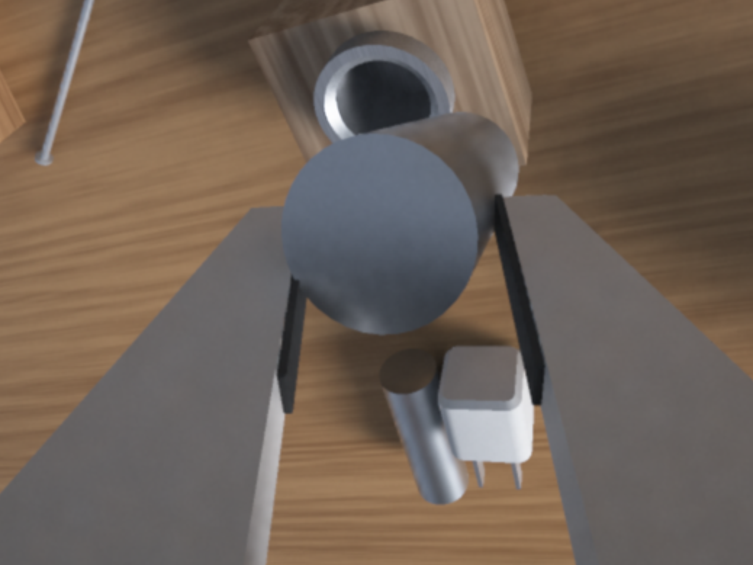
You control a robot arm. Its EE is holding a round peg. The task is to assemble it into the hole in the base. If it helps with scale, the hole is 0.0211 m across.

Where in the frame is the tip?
(460, 168)
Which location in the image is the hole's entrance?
(380, 109)
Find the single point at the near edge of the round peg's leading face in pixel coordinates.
(483, 116)
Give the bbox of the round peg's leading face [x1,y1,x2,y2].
[405, 112, 518, 224]
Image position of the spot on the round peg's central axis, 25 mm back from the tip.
(435, 188)
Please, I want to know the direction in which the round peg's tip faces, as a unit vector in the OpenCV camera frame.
[0.26, -0.07, 0.96]
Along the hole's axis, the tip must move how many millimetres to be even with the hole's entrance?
27.3 mm
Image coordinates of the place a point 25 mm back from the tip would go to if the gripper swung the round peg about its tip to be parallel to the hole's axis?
(440, 263)
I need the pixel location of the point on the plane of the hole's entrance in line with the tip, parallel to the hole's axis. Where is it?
(476, 94)
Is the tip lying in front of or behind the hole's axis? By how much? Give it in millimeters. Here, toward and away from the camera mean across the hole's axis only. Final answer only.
10.3 mm in front
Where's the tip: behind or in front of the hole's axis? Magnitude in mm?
10.3 mm in front
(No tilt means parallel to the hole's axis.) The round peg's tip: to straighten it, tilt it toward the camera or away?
Toward, by 25°.
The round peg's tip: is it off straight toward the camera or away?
Away, by 25°.
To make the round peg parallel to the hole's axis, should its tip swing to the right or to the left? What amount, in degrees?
10° left
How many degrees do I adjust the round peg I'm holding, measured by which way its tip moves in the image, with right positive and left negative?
-10°
